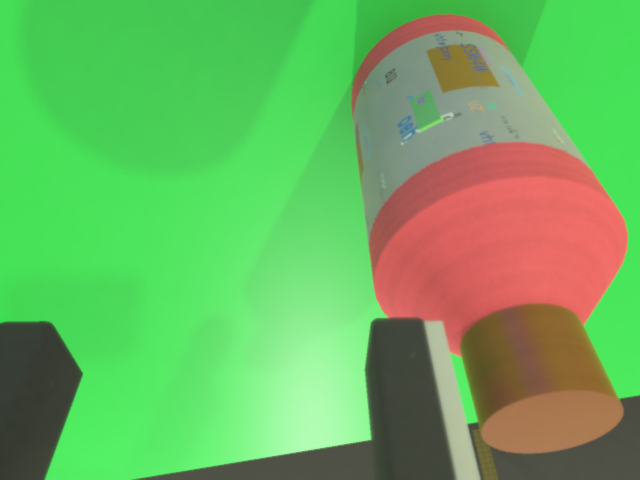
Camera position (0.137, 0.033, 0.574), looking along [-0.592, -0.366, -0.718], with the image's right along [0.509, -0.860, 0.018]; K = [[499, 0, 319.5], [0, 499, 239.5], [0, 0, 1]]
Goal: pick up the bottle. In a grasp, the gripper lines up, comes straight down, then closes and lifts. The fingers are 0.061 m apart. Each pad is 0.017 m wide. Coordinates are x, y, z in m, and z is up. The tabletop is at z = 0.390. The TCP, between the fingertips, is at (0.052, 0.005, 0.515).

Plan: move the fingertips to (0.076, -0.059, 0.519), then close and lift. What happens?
It's held firmly, and lifts cleanly.

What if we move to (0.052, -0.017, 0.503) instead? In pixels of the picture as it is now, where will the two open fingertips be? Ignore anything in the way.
(184, 331) and (438, 328)

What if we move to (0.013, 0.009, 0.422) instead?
(120, 189) and (280, 188)

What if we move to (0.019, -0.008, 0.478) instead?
(134, 309) and (333, 307)

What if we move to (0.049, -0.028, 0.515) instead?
(215, 394) and (476, 390)

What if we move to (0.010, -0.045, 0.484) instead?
(230, 371) and (410, 369)

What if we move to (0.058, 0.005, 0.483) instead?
(120, 224) and (370, 223)

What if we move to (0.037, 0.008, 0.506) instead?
(59, 341) and (319, 339)
